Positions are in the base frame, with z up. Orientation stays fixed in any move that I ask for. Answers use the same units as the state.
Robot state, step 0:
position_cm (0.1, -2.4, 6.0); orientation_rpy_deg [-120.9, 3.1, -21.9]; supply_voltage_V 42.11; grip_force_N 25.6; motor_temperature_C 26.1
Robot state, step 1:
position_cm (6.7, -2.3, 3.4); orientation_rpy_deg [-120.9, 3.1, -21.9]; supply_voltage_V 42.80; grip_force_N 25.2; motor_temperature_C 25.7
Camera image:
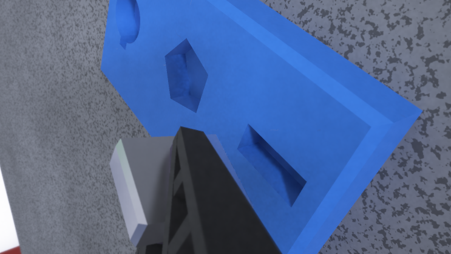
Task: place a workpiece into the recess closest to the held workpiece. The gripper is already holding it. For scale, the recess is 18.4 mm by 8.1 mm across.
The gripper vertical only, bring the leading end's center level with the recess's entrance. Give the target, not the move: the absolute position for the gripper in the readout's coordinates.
(6.7, -2.3, 2.2)
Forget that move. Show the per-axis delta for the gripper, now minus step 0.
(6.6, 0.1, -2.6)
